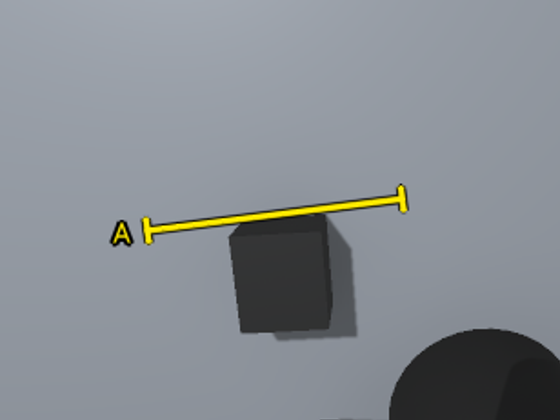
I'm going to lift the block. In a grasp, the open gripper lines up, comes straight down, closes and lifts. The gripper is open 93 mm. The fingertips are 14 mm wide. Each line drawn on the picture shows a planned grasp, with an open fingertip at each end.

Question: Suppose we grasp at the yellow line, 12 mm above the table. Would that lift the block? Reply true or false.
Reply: true
